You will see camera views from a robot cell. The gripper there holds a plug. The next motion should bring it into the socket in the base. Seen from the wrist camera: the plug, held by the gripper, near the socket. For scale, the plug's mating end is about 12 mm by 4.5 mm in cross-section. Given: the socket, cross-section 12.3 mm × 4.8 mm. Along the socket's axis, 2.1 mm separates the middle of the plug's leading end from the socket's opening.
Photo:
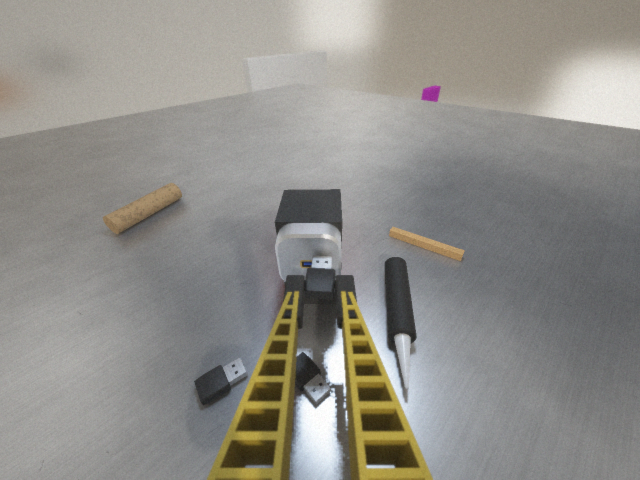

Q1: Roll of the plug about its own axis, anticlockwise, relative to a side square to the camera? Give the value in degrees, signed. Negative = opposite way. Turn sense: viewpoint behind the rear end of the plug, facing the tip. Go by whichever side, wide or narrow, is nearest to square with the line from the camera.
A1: 4
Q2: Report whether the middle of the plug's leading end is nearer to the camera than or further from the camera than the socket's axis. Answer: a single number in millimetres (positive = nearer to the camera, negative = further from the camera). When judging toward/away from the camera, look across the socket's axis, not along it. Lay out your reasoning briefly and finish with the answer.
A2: Tip at (322, 258), socket at (311, 264)
Gap along the axis ≈ 2.1 mm
Pushed straight in, it lands at (322, 256)
Its miss has a component of 8.7 px nearer to the camera
Scale that way ≈ 1.16 px/mm
Offset = 8.7 / 1.16 = 7.5 mm
Final answer: 7.5
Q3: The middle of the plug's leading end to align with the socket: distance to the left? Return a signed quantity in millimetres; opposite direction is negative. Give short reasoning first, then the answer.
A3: Tip at (322, 258), socket at (311, 264)
Gap along the axis ≈ 2.1 mm
Pushed straight in, it lands at (322, 256)
Its miss has a component of 10.8 px to the right
Scale that way ≈ 1.56 px/mm
Offset = 10.8 / 1.56 = 6.9 mm
Final answer: 6.9
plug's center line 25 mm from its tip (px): (319, 288)
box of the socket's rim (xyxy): [301, 261, 320, 266]
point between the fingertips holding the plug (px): (319, 280)
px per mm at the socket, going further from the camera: 1.1
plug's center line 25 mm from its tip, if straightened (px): (321, 288)
